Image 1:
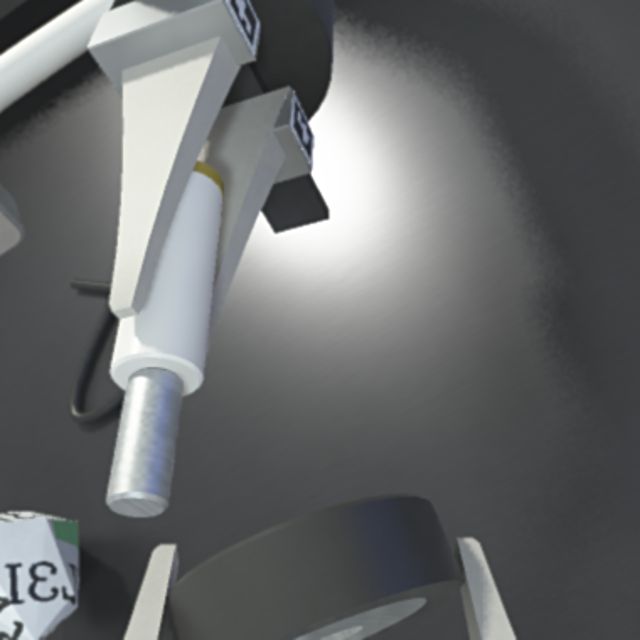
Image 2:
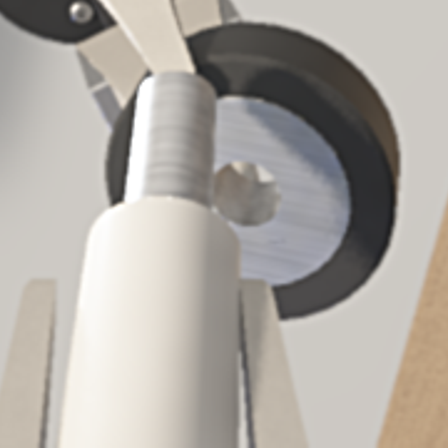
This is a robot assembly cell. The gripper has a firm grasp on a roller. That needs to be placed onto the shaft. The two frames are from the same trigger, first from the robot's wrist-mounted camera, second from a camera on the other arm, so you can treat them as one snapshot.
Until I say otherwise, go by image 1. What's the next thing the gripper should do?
Swing the roller's back end 19 deg left, pivoting on its leading end. Shift the roller 26.2 mm left and 3.5 mm away from the camera. Then push it straight on.
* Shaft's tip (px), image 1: (136,507)
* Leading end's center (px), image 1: (302,553)
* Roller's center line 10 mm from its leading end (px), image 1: (324,622)
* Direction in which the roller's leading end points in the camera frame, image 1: [-0.33, -0.77, 0.55]
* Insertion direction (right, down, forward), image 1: [-0.01, -0.76, 0.65]
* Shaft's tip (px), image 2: (178,96)
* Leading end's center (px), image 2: (245,194)
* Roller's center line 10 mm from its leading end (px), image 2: (256,159)
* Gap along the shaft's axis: 7.1 mm
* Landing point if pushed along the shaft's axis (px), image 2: (244,234)
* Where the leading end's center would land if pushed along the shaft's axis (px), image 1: (302,506)
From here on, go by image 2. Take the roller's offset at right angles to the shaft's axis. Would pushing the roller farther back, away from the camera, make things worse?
Yes
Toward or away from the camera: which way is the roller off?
Away from the camera
